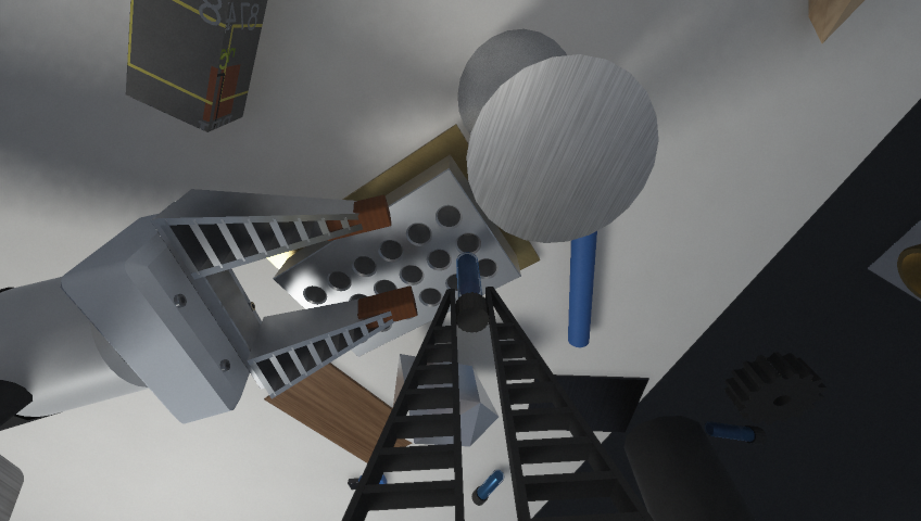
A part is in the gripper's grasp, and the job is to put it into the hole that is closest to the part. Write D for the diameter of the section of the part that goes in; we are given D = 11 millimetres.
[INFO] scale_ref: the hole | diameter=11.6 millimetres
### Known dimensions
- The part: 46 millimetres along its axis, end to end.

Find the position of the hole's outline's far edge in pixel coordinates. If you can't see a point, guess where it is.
(468, 253)
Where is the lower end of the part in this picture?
(466, 260)
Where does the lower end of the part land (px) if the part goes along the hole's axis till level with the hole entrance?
(466, 252)
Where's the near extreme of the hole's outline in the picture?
(468, 234)
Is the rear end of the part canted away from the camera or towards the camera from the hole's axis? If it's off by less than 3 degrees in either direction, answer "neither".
neither
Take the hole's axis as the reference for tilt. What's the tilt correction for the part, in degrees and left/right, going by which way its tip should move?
2° right
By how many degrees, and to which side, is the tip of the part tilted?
2° to the left
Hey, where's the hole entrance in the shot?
(468, 244)
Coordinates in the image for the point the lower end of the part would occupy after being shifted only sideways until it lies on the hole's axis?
(468, 251)
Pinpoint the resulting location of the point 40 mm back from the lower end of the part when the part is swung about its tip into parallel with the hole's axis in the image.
(467, 311)
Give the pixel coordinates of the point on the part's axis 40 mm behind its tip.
(471, 311)
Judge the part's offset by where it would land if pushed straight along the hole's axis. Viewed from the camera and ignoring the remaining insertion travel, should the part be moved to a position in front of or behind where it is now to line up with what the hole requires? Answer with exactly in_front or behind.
in_front
